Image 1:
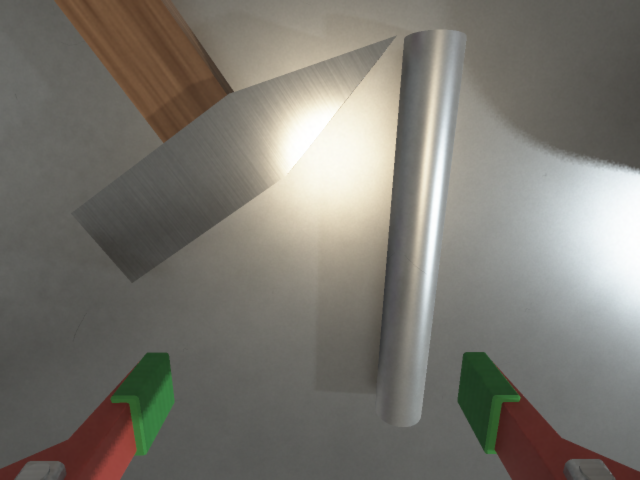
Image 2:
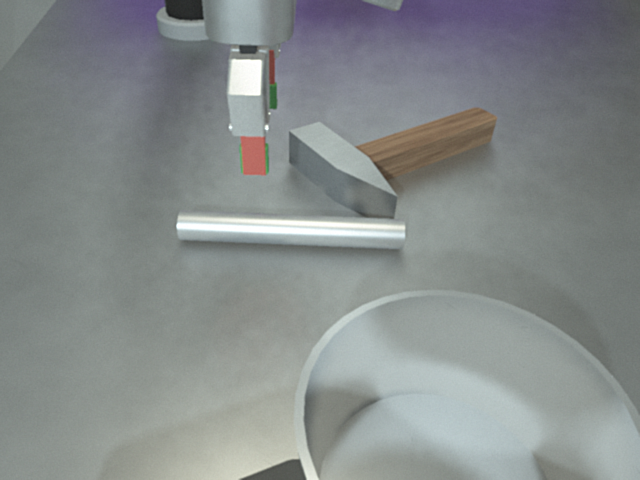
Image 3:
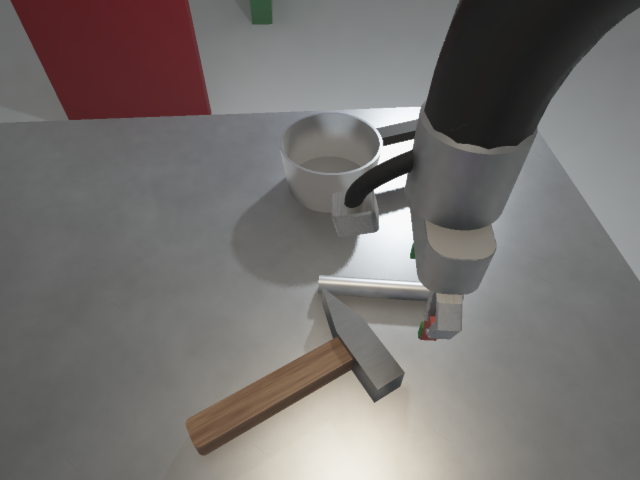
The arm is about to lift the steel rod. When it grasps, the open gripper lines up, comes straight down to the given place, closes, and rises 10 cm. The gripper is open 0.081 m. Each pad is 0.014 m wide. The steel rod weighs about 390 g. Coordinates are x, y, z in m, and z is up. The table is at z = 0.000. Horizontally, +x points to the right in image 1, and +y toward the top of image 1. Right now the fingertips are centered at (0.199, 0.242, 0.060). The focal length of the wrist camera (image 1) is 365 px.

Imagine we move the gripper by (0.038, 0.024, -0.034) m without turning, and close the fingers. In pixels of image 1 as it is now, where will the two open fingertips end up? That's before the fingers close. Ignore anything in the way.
(309, 258) and (536, 259)

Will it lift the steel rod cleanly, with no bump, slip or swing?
No
